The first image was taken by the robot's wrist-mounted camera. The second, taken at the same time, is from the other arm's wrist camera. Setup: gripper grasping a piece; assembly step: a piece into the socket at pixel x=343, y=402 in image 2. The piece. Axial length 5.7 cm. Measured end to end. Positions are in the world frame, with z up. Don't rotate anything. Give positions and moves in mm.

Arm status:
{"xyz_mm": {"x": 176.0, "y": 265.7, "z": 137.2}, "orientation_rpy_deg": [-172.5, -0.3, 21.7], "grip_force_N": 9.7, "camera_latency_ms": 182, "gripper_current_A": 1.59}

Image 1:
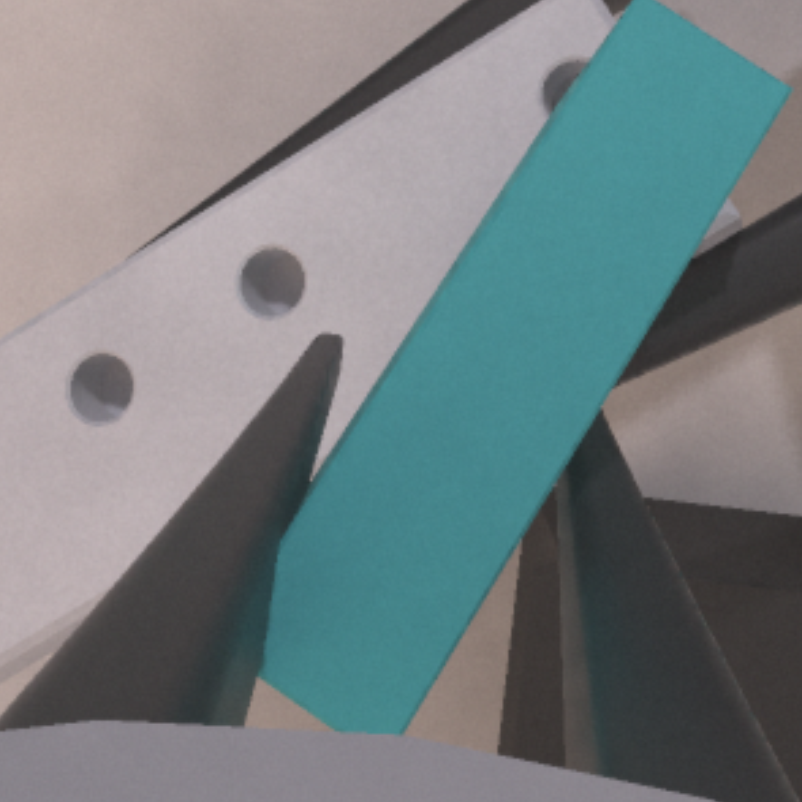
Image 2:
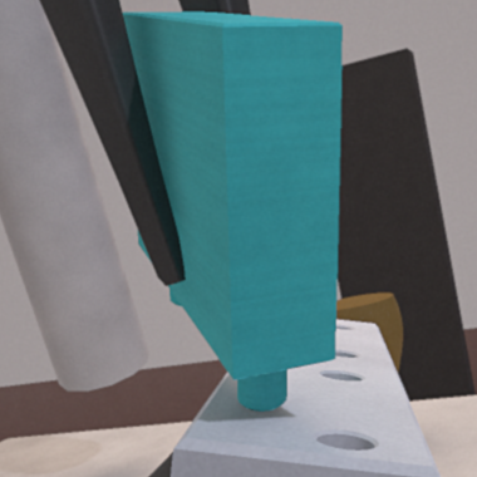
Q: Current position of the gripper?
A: {"x": 176.0, "y": 265.7, "z": 137.2}

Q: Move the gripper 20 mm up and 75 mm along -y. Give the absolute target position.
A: {"x": 176.0, "y": 190.7, "z": 157.2}
